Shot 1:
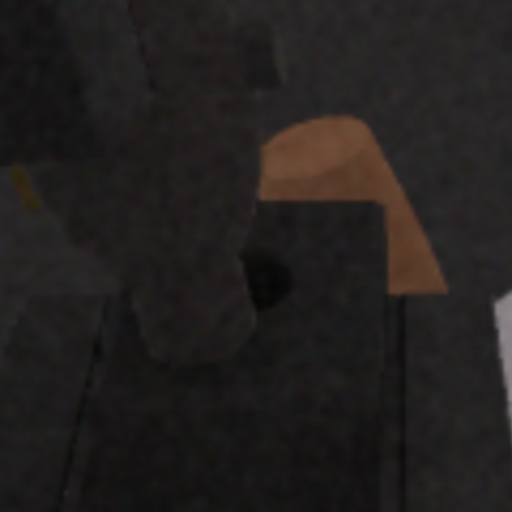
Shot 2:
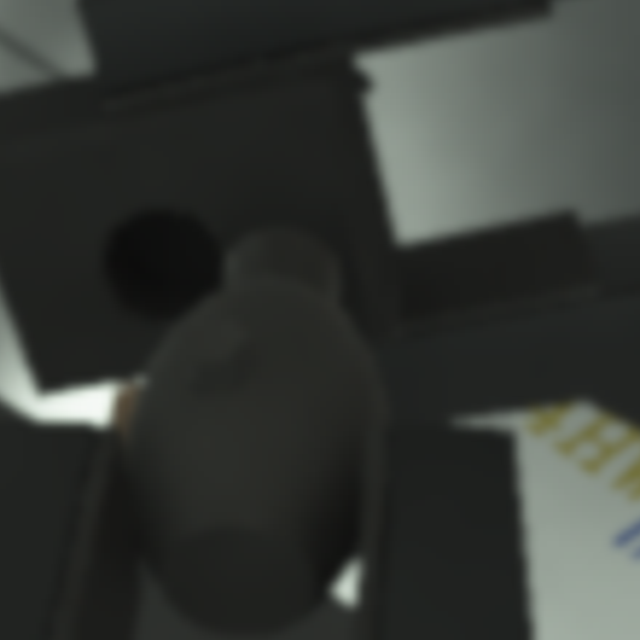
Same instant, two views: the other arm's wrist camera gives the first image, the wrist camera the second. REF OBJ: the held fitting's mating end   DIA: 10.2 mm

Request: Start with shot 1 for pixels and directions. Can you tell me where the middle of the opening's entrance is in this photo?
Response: (235, 279)
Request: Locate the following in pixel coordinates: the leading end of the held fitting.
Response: (202, 334)
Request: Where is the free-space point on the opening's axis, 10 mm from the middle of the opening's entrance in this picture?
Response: (227, 189)
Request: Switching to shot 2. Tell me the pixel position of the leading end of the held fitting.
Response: (282, 272)
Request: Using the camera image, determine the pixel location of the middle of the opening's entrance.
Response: (165, 269)
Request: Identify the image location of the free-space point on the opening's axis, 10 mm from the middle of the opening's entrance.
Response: (144, 322)
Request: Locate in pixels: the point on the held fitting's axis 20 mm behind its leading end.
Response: (261, 420)
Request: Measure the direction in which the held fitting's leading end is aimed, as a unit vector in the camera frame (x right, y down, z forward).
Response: [0.04, -0.73, 0.68]
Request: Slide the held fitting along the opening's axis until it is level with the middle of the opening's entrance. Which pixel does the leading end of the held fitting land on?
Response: (283, 268)
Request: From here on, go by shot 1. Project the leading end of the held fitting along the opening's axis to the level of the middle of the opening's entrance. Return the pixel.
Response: (203, 342)
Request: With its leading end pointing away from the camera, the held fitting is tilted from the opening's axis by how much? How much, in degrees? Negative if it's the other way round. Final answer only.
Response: -2
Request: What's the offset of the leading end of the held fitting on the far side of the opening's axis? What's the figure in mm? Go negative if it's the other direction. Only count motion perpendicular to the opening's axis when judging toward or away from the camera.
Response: -10.0
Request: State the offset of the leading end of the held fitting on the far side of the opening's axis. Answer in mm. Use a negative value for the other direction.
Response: -10.0
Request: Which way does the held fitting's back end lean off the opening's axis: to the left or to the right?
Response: Left
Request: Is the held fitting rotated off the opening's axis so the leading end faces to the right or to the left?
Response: Right
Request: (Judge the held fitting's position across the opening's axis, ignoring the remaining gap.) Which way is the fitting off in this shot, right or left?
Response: It's off to the left.
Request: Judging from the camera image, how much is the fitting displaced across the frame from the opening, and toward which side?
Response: 3.6 mm toward the left
